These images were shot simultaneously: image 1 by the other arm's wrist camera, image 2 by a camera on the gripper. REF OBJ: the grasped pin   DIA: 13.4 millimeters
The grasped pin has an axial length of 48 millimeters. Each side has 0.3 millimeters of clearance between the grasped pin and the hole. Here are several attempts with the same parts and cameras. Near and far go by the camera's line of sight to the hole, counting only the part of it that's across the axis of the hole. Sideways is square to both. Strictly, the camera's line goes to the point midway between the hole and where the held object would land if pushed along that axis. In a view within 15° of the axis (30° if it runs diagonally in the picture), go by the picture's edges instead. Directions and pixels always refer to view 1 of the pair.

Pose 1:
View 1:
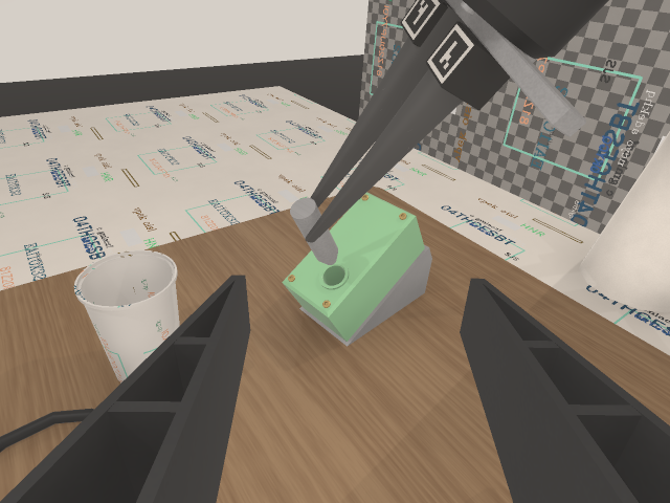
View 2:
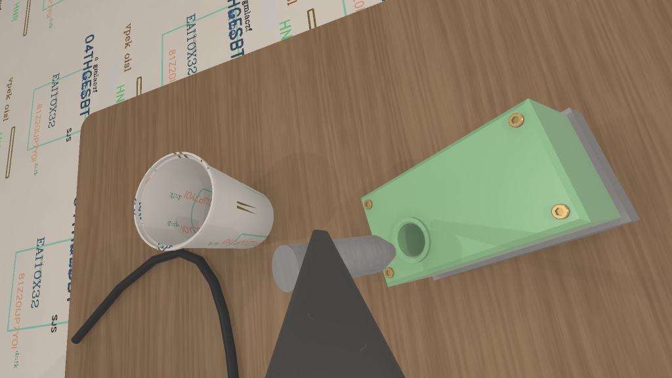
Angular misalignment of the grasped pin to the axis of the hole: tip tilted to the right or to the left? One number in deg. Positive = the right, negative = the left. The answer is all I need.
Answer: -2
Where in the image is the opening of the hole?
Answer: (333, 274)
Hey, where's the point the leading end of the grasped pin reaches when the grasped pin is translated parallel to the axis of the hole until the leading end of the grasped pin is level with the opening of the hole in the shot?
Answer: (340, 275)

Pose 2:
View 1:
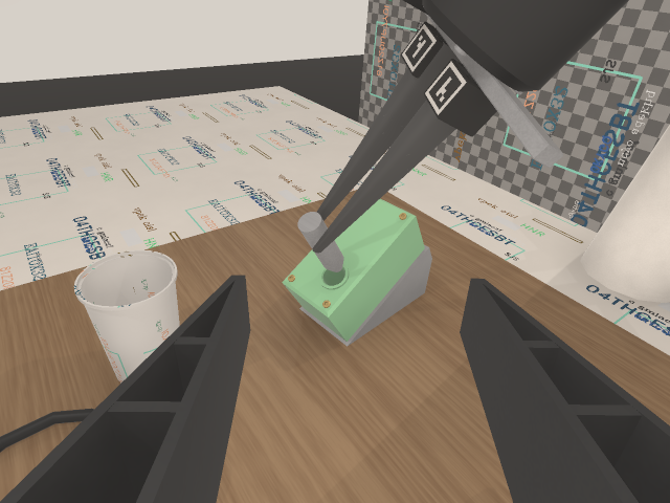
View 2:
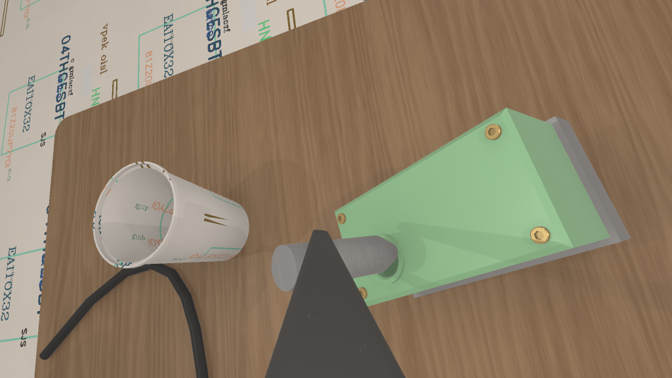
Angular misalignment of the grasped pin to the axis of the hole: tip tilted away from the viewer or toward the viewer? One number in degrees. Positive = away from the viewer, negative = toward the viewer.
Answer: 0
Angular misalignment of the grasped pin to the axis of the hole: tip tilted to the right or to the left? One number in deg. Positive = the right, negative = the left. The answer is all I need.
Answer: 0
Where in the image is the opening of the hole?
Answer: (333, 274)
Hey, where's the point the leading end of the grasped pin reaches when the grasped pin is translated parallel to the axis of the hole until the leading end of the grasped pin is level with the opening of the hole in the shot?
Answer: (337, 267)
